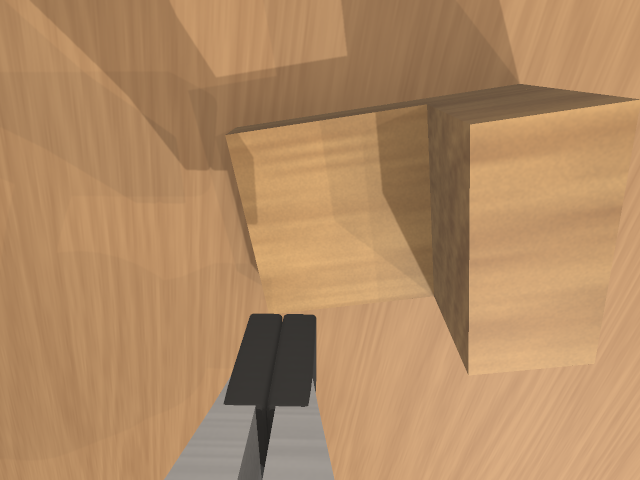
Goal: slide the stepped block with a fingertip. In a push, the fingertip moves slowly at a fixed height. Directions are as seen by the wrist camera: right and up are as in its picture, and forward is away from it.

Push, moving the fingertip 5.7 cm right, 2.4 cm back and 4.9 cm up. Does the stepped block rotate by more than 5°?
Yes.

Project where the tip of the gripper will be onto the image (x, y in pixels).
(599, 101)

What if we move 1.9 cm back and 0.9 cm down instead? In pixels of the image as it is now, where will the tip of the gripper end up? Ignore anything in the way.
(275, 425)
